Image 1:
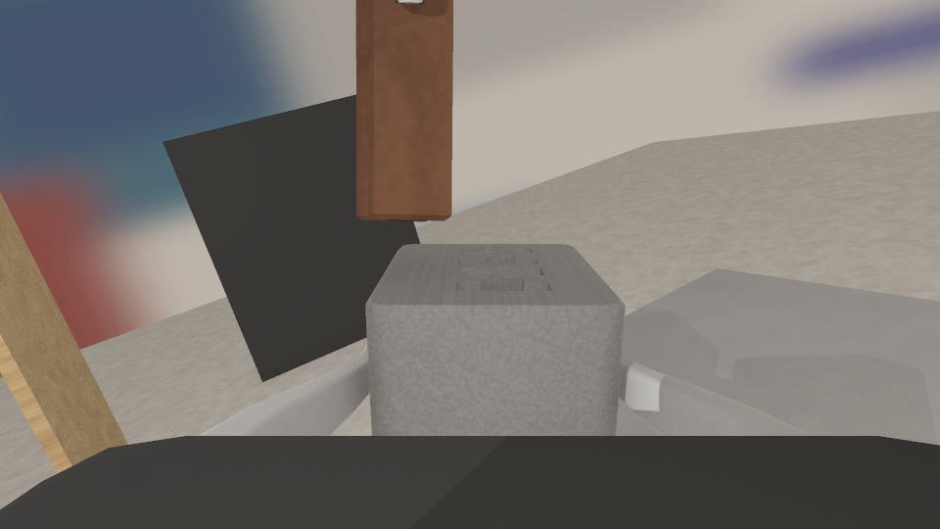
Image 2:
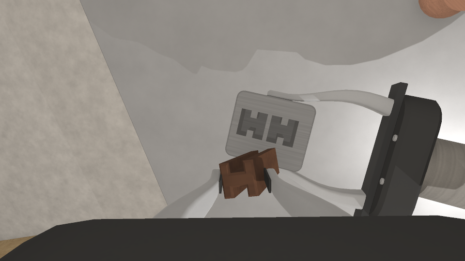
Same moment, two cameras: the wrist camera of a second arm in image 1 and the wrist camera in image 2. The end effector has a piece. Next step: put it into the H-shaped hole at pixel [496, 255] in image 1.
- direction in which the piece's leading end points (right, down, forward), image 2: [0.32, -0.03, 0.95]
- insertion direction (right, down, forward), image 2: [0.15, -0.08, 0.99]
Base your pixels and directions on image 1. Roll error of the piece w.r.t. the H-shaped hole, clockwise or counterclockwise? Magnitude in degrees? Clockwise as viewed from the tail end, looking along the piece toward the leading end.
24 degrees counterclockwise
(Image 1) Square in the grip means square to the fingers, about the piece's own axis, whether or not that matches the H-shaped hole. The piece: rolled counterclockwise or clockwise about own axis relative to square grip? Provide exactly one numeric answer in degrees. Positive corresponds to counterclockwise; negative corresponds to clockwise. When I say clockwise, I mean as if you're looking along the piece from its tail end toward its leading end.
9
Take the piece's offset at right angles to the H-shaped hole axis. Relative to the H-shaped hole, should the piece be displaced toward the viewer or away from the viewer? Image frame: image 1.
Away from the viewer
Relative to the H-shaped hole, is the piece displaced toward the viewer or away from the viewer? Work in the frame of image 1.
Toward the viewer
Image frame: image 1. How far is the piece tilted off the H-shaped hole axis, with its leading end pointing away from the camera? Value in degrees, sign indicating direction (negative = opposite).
-11
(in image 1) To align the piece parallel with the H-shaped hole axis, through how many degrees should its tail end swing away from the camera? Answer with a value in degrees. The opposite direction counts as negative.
-11
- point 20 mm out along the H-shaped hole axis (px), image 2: [249, 125]
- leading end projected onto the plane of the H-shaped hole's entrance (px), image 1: [403, 270]
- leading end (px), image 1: [402, 220]
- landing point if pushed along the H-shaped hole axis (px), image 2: [265, 158]
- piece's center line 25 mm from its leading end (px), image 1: [402, 118]
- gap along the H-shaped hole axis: 13 mm
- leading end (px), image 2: [265, 161]
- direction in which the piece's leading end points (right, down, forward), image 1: [-0.01, 1.00, 0.06]
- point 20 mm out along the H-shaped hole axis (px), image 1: [497, 184]
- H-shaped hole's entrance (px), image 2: [251, 124]
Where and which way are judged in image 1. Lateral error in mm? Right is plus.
-25 mm
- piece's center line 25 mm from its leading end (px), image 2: [257, 166]
